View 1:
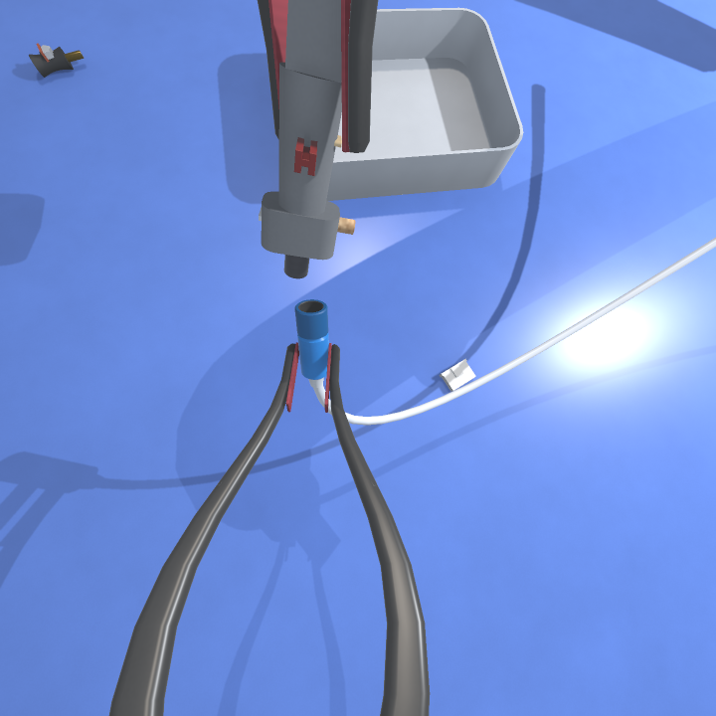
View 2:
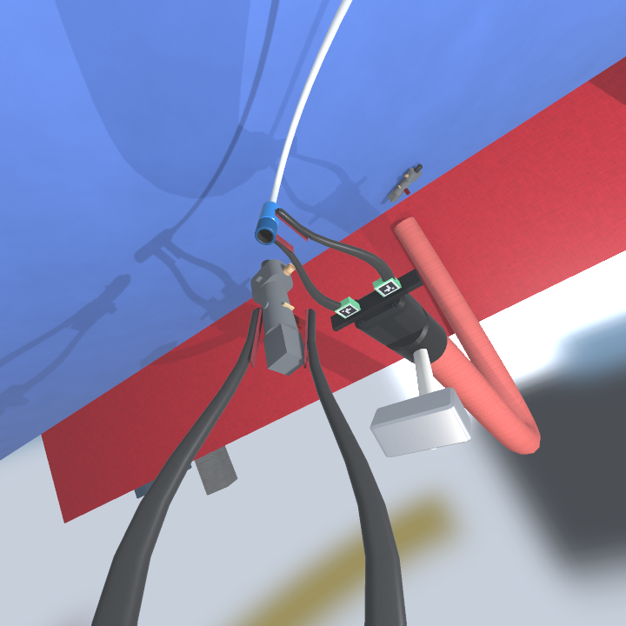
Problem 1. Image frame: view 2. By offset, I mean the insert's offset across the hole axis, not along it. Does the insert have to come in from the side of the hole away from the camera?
Yes

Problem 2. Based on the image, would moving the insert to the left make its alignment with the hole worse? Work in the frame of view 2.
No

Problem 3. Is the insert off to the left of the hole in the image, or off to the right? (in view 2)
It's off to the right.

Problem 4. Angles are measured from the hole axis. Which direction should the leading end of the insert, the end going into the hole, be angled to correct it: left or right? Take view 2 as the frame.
right

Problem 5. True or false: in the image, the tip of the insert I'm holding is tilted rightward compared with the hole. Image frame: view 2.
False

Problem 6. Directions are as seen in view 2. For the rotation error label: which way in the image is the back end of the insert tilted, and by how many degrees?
Right, 13°

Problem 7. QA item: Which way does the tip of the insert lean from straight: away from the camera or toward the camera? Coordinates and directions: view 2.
The tip leans 4° away from the camera.
